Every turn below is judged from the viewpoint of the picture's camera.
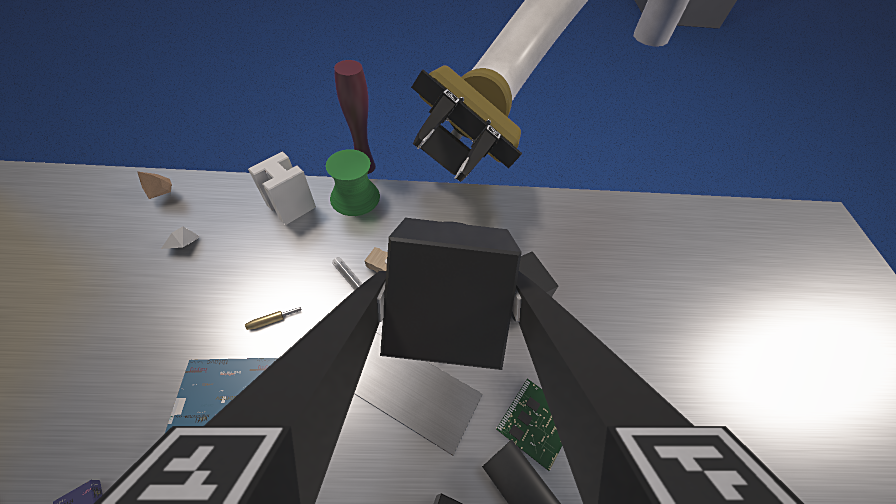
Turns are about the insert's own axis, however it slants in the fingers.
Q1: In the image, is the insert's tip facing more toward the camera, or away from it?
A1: away

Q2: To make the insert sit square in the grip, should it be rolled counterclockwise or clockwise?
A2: counterclockwise
